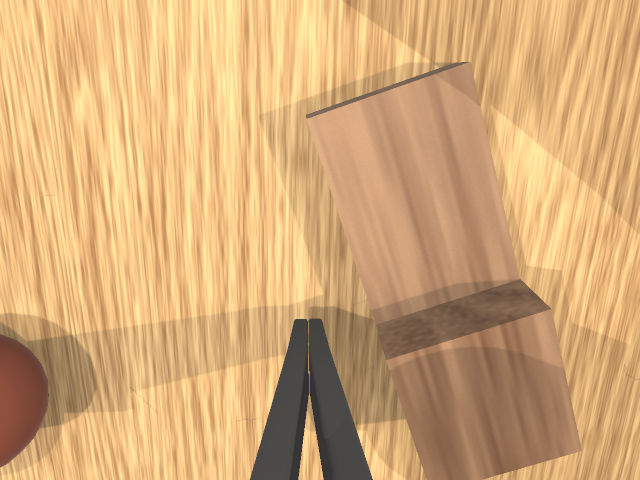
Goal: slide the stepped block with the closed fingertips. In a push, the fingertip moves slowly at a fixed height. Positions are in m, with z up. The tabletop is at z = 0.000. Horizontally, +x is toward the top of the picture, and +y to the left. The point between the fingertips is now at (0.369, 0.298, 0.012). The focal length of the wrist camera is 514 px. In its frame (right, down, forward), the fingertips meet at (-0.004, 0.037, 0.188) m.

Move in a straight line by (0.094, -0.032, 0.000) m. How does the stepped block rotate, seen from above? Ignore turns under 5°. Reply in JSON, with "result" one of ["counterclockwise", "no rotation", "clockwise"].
{"result": "clockwise"}
